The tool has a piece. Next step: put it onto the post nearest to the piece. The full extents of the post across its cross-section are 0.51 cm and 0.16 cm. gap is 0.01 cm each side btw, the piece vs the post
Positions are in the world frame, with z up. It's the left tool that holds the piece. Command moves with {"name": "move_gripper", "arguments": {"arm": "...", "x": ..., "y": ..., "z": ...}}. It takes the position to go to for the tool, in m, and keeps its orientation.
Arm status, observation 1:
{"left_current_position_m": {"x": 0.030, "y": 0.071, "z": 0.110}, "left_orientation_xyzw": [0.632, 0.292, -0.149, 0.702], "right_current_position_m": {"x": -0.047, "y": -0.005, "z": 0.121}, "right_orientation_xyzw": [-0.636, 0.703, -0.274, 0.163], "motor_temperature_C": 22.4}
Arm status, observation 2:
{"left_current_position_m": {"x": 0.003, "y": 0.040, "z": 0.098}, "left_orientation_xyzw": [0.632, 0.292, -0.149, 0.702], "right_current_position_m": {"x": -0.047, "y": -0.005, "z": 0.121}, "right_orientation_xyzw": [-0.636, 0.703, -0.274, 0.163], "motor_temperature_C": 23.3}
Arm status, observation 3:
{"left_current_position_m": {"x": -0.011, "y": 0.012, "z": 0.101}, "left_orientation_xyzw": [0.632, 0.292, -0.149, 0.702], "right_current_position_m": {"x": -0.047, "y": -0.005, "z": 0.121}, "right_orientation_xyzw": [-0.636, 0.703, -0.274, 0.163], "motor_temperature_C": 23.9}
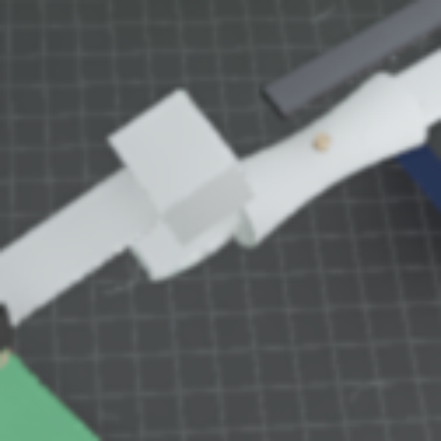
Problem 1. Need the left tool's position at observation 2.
{"x": 0.003, "y": 0.040, "z": 0.098}
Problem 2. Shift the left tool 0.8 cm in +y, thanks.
{"name": "move_gripper", "arguments": {"arm": "left", "x": -0.011, "y": 0.020, "z": 0.101}}
